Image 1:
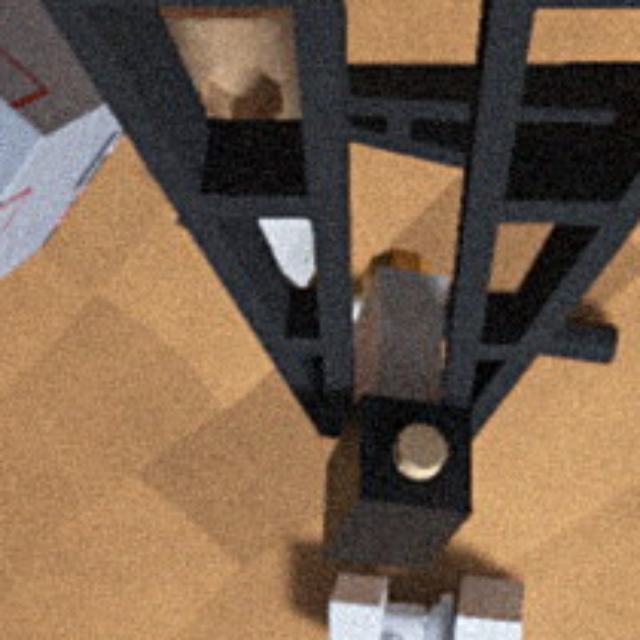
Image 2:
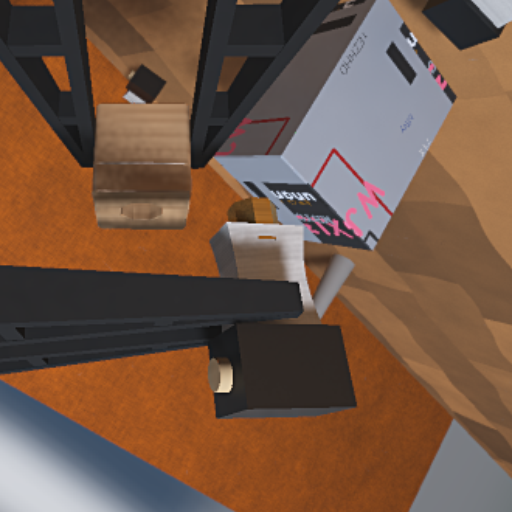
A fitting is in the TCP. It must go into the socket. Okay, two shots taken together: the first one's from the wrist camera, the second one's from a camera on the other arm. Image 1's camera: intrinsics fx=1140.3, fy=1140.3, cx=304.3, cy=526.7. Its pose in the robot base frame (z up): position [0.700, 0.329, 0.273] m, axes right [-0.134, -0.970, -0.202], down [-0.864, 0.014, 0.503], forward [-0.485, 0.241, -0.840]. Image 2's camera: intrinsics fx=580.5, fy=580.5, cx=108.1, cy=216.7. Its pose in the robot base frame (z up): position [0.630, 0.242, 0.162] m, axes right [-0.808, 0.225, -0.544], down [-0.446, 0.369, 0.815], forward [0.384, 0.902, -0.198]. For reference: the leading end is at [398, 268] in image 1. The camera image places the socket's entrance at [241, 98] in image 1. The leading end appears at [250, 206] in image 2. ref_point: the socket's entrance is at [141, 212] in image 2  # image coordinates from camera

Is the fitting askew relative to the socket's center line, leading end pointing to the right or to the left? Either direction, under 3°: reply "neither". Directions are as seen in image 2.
Left
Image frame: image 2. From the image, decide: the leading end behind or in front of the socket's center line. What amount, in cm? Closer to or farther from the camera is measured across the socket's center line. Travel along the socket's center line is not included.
1.8 cm in front
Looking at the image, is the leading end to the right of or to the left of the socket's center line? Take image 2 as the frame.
Right
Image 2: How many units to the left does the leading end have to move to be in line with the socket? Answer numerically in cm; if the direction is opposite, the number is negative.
2.4
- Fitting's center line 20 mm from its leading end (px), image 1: [395, 396]
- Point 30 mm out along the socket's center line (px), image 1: [215, 289]
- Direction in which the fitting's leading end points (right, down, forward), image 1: [0.05, -0.92, 0.39]
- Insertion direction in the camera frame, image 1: [0.07, -0.89, 0.46]
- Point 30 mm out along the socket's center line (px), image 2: [139, 336]
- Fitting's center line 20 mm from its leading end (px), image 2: [266, 302]
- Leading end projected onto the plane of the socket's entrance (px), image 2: [248, 173]
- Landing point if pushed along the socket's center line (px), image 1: [400, 226]
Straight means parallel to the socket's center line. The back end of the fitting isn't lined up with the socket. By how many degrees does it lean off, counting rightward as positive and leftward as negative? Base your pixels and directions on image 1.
+1.5°
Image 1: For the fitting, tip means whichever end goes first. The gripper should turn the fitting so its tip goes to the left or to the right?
So the tip goes to the right.
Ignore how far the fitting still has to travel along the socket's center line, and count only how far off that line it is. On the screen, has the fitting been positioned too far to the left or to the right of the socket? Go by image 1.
It has been positioned too far to the right.
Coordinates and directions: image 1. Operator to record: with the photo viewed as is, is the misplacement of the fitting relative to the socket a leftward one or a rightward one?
Rightward
